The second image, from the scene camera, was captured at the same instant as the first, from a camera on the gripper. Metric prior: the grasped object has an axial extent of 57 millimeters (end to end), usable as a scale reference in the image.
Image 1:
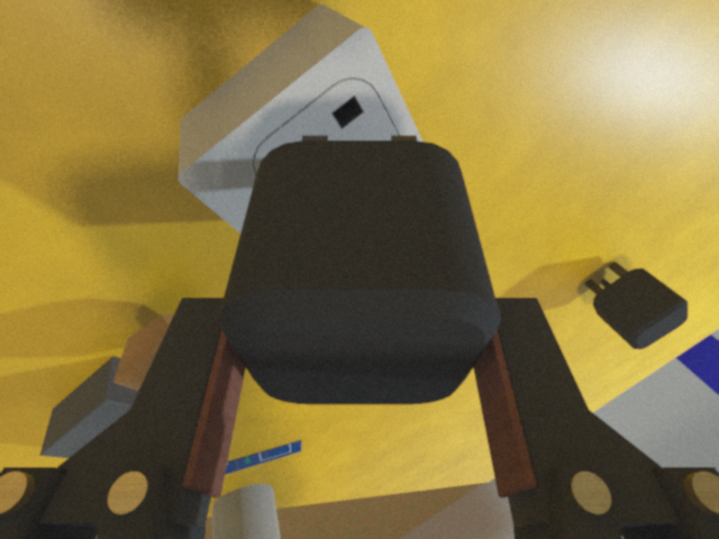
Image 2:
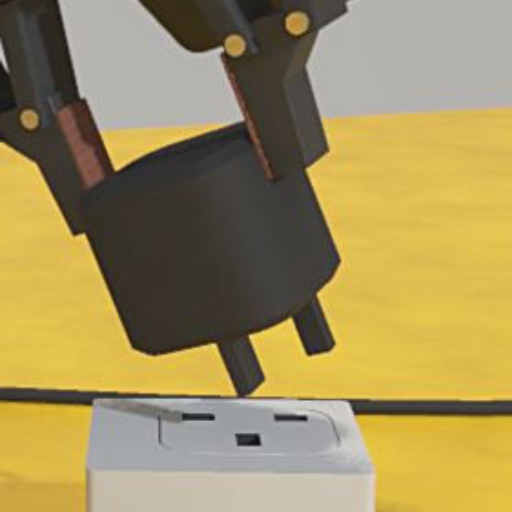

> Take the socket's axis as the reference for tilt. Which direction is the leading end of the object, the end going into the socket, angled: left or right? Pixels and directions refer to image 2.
right
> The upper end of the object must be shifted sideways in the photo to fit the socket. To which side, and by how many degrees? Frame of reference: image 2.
Right, 21°
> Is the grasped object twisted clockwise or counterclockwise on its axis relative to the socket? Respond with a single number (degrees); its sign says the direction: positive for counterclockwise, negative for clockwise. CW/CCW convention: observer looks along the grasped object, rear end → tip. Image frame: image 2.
-29
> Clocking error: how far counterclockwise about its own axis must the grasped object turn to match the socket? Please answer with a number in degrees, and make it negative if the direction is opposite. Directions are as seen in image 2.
29
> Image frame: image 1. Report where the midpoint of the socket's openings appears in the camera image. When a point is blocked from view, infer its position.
(334,161)
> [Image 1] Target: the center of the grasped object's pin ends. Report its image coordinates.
(359,172)
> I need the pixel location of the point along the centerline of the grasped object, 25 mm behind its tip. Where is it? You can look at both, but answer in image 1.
(359,240)
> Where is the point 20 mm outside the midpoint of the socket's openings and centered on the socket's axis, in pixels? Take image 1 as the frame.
(355,194)
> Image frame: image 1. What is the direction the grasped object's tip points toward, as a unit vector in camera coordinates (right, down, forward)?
[0.00, -0.80, 0.60]
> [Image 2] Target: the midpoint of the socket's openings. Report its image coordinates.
(246,429)
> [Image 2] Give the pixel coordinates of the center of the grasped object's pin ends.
(265,376)
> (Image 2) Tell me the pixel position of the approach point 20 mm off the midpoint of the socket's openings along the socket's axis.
(247,347)
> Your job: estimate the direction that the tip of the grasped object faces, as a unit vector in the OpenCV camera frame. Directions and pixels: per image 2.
[0.39, 0.91, 0.12]
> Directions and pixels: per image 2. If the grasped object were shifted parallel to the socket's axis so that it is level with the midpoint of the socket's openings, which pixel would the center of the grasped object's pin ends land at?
(264,429)
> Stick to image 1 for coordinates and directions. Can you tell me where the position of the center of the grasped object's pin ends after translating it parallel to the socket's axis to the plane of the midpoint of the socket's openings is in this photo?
(345,152)
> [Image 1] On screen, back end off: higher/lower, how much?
Lower, 10°
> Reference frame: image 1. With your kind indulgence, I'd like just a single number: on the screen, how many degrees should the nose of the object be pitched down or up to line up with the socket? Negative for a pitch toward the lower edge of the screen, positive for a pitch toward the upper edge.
-10°
